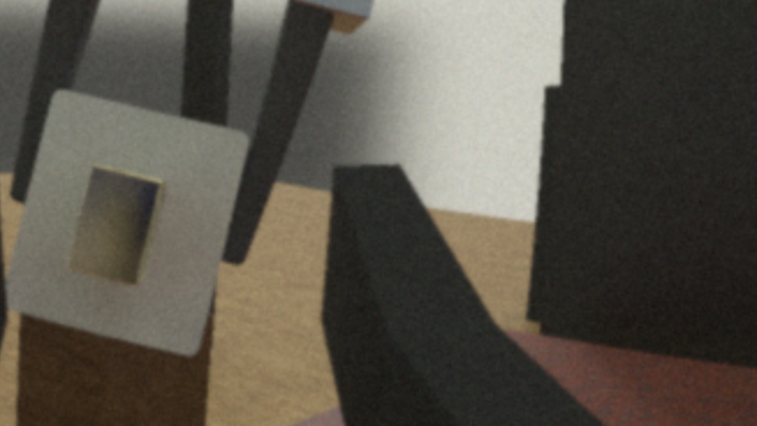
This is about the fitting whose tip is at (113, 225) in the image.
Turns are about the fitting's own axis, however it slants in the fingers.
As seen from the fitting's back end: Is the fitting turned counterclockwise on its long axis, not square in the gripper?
No
